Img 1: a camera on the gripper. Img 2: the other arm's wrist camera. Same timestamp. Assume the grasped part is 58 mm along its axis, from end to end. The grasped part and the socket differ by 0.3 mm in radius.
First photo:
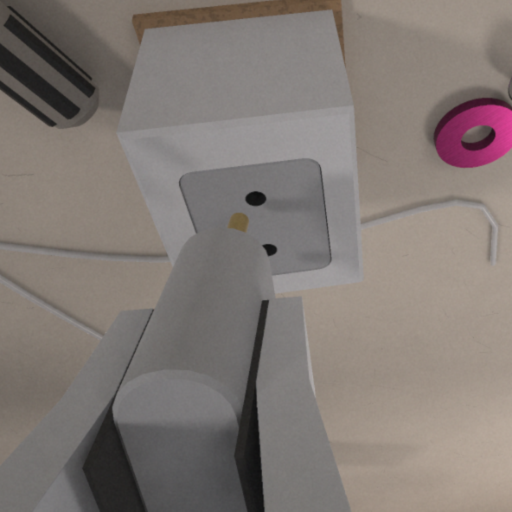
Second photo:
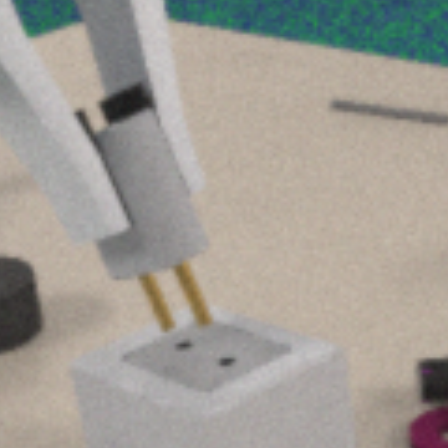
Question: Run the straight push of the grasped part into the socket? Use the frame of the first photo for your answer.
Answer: Not yet. Tilt the grasped part's back end 7° right and 17° away from the camera, pivoting on its tip. Shift the grasped part 4 mm right. Then push it straight in.

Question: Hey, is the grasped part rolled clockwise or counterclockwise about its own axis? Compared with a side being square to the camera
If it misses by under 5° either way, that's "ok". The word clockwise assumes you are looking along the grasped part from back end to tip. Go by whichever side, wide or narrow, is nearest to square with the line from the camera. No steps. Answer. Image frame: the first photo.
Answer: counterclockwise
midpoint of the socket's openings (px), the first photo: (262, 225)
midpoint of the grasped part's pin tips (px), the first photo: (246, 254)
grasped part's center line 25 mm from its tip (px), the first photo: (228, 324)
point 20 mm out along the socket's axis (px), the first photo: (263, 290)
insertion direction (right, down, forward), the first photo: [-0.14, -0.67, 0.73]
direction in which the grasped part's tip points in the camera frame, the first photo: [-0.04, -0.43, 0.90]
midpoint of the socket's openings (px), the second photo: (204, 353)
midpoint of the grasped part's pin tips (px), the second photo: (187, 327)
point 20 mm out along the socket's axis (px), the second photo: (193, 287)
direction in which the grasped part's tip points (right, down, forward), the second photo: [0.41, 0.89, 0.21]
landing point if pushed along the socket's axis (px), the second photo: (192, 358)
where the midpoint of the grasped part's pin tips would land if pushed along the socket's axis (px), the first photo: (246, 225)
